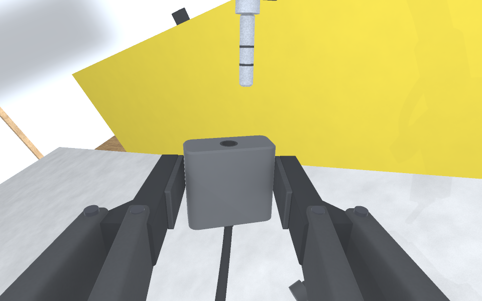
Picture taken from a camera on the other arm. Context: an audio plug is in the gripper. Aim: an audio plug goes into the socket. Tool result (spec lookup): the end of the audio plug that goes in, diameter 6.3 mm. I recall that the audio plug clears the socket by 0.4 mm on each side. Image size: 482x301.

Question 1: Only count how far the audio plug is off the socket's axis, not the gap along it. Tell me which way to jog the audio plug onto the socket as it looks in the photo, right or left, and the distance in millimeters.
Left, 7.9 millimeters
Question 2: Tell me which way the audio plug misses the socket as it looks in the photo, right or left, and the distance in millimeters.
Right, 7.9 millimeters
